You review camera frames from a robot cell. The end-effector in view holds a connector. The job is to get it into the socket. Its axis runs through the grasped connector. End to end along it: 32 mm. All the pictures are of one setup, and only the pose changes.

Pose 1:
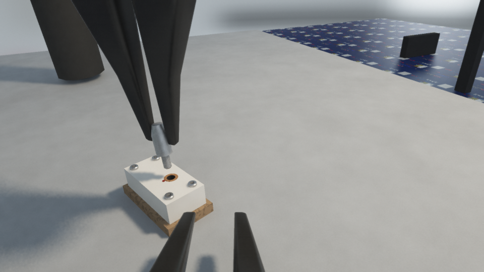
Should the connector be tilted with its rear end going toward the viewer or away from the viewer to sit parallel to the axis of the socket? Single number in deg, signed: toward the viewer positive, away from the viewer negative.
7

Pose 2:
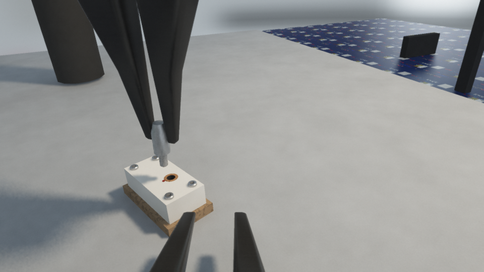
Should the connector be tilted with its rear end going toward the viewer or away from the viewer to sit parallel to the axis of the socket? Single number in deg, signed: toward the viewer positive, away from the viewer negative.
-2

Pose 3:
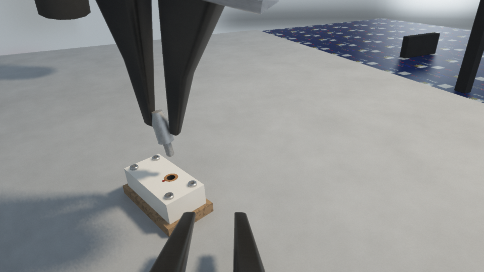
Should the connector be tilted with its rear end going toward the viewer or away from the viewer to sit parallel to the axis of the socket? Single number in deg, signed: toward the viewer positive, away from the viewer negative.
6

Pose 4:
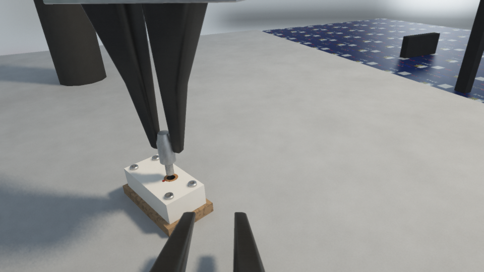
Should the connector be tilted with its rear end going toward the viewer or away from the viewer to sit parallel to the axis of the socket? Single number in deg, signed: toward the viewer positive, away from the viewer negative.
0

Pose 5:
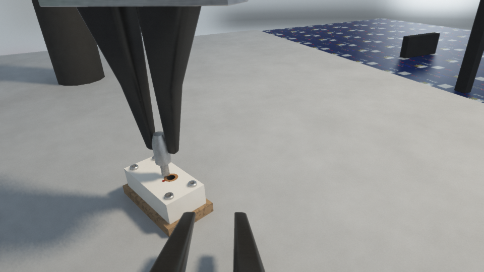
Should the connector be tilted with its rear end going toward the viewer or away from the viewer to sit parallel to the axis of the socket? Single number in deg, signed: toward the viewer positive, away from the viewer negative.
0

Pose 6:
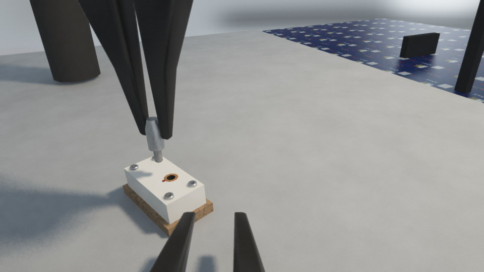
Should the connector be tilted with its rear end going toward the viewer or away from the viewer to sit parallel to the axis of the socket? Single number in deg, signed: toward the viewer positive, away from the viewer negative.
0
